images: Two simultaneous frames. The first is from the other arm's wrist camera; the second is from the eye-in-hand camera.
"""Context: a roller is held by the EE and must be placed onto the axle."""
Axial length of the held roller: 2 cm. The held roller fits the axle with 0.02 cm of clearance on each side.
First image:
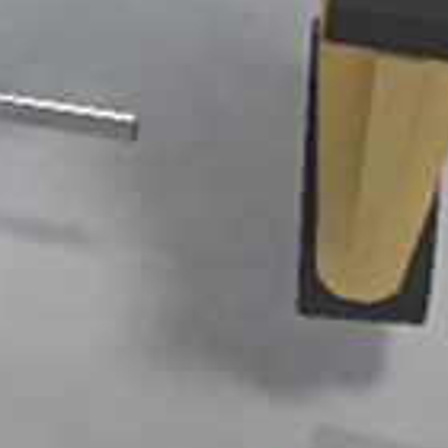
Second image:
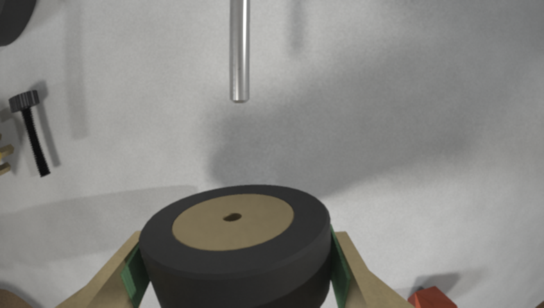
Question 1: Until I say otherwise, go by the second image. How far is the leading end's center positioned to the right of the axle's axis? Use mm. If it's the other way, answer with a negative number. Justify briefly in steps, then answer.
Leading end at (232, 217), axle at (239, 102)
Gap along the axis ≈ 28.0 mm
Pushed straight on, it lands at (228, 102)
Its miss has a component of 11.4 px left
Scale that way ≈ 4.58 px/mm
Offset = 11.4 / 4.58 = 2.5 mm
Final answer: -2.5
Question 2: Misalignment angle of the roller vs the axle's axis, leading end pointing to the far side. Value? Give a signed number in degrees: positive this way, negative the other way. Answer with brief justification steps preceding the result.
Leading end at (232, 217)
10 mm back along its center line: (237, 250)
If it were straight, that would be at (234, 249)
The difference has a component of 1.4 px to the near side
At about 2.19 px/mm, that's 1.4 / 2.19 = 0.6 mm
Its rear end leans asin(0.6 / 10) = 3° that way, so its leading end points to the far side
Final answer: 3
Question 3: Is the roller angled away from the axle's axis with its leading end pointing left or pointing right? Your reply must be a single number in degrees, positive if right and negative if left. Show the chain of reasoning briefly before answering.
Leading end at (232, 217)
10 mm back along its center line: (237, 250)
If it were straight, that would be at (234, 249)
The difference has a component of 3.7 px right
At about 3.8 px/mm, that's 3.7 / 3.8 = 1.0 mm
Its rear end leans asin(1.0 / 10) = 6° that way, so its leading end points left
Final answer: -6
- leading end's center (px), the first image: (304, 165)
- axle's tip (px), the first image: (138, 130)
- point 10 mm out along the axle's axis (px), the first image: (197, 140)
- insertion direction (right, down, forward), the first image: [-0.96, -0.15, 0.23]
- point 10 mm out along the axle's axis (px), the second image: (240, 146)
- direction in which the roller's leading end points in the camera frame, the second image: [-0.09, -0.97, -0.24]
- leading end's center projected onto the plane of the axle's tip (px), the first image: (134, 137)
